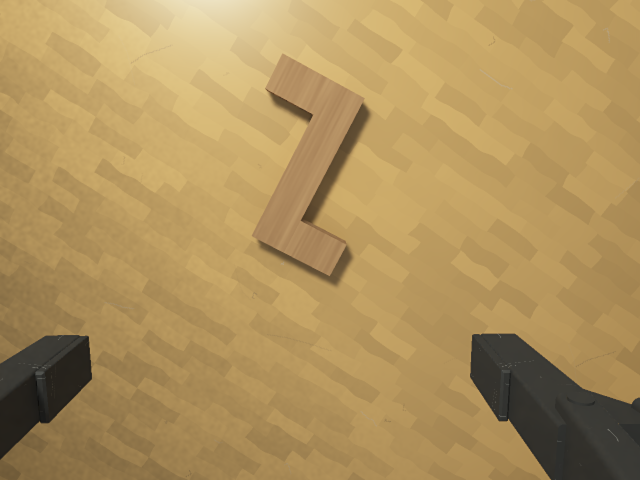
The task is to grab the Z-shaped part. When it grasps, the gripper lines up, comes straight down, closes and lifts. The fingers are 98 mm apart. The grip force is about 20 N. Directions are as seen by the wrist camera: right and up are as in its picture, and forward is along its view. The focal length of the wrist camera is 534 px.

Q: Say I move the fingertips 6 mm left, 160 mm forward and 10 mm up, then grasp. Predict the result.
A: A finger catches its edge, and pushes it aside.
